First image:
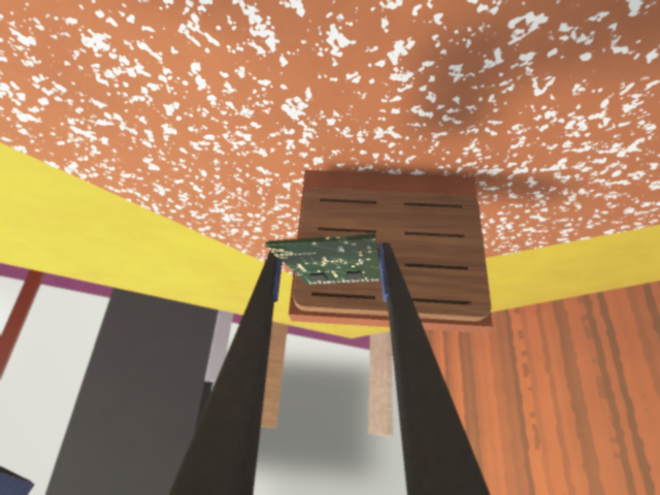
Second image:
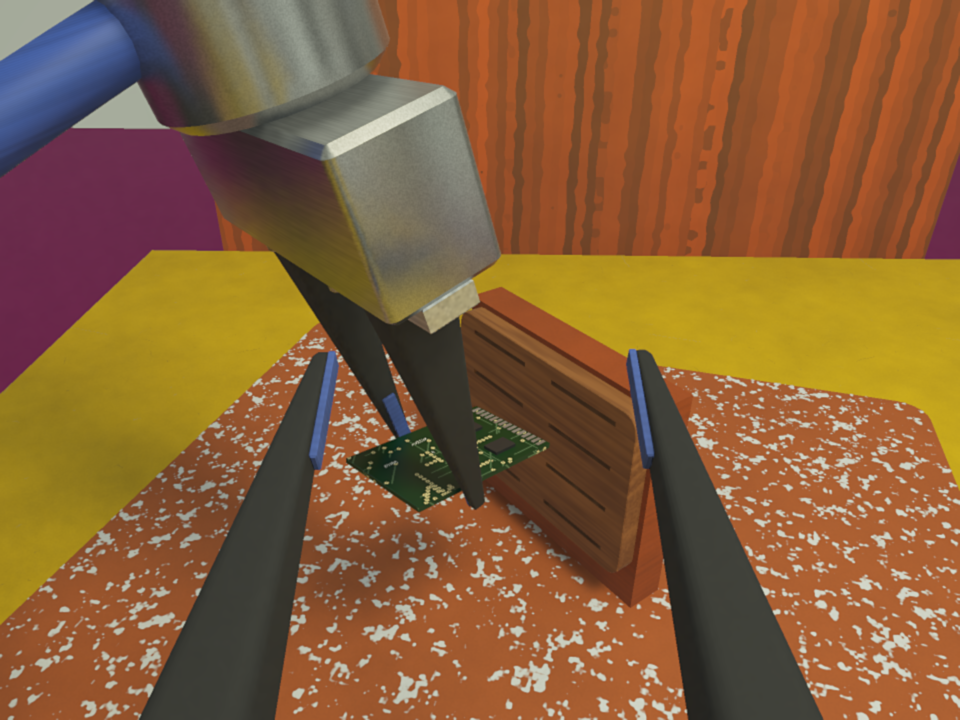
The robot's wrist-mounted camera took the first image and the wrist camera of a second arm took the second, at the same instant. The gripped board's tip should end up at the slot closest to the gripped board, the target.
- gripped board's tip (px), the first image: (344, 280)
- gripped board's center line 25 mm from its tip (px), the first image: (334, 265)

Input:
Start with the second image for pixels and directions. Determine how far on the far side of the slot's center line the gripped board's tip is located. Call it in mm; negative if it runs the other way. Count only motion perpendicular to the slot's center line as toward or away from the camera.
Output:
-2
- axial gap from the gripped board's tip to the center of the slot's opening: 31 mm
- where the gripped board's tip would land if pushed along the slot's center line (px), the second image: (582, 395)
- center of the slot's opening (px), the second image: (581, 402)
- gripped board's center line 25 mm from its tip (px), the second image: (455, 450)
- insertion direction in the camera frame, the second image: [0.81, -0.29, 0.51]
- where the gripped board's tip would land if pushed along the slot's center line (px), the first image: (343, 301)
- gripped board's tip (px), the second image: (511, 425)
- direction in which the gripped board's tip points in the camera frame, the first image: [0.17, 0.31, 0.94]
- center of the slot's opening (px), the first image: (343, 295)
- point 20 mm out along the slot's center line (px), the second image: (537, 422)
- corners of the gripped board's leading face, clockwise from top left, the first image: (307, 280), (382, 276), (382, 280), (307, 284)

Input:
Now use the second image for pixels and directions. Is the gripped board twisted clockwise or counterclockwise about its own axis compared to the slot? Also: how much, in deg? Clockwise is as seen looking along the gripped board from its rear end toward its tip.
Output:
4° counterclockwise

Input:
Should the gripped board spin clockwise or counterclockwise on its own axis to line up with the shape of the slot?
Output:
clockwise

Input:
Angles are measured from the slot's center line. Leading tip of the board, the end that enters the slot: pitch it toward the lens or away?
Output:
Toward the lens

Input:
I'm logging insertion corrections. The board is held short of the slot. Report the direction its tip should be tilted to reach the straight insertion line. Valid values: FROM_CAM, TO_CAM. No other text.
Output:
TO_CAM
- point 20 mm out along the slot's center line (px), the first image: (343, 282)
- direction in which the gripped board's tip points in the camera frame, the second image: [0.71, -0.24, 0.67]
